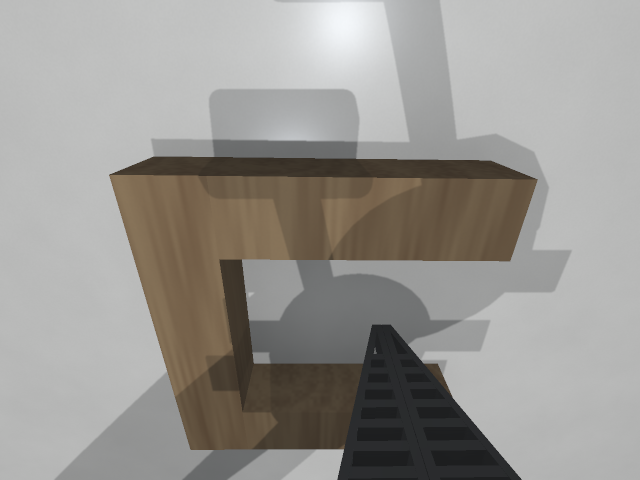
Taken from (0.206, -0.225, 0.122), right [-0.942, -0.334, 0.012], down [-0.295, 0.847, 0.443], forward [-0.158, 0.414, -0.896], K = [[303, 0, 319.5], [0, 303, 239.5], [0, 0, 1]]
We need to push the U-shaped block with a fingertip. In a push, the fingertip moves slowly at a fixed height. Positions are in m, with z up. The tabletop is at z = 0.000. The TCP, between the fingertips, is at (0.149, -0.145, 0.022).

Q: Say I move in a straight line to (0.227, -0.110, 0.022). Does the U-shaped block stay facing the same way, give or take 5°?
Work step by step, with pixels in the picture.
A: The push goes from (380, 331) to (187, 345).
In the picture, it goes mostly left.
The center of mass is at (294, 323). Projected to the push's height, it's at (293, 335).
The push's line passes through the center of mass.
Pushing left, through the center of mass, slides it with almost no turn.
Answer: Yes

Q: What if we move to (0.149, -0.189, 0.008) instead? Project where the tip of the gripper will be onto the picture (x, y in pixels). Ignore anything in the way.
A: (417, 232)

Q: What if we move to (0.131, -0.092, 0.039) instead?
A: (374, 449)
